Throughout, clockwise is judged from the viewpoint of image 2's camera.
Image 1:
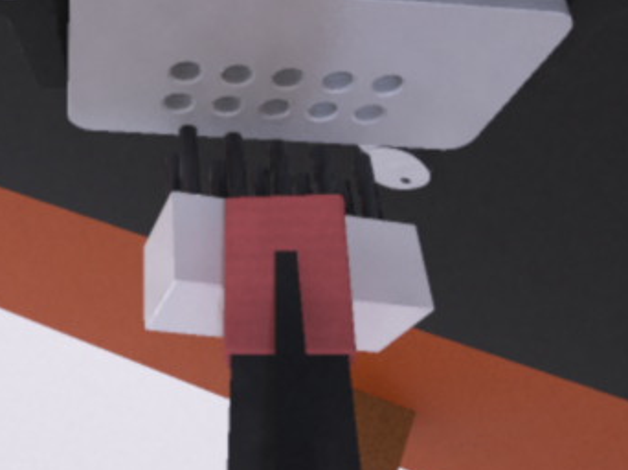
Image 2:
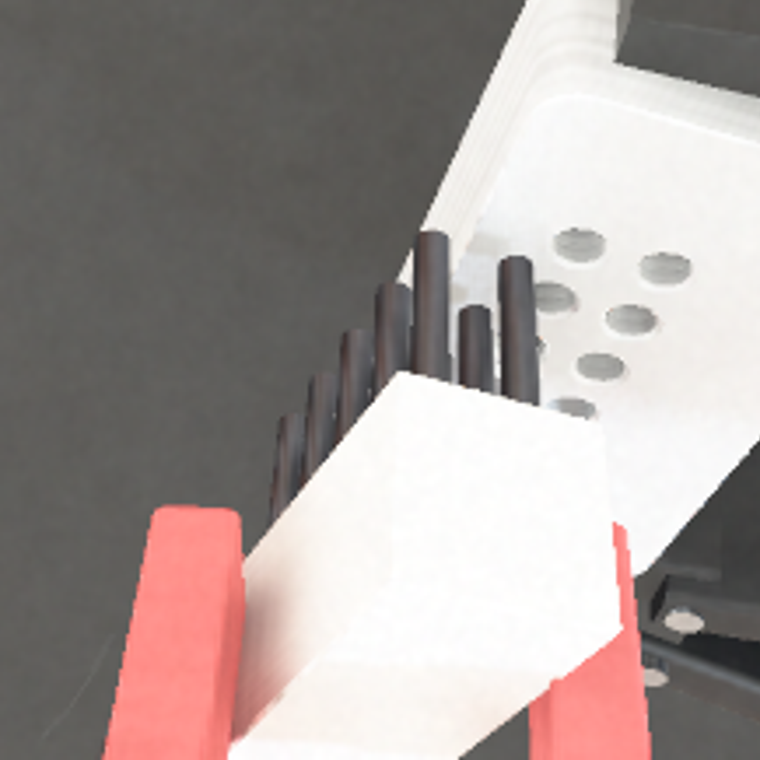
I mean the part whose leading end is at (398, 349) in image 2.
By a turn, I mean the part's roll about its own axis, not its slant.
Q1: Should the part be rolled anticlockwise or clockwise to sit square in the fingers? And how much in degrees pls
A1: 23 deg anticlockwise
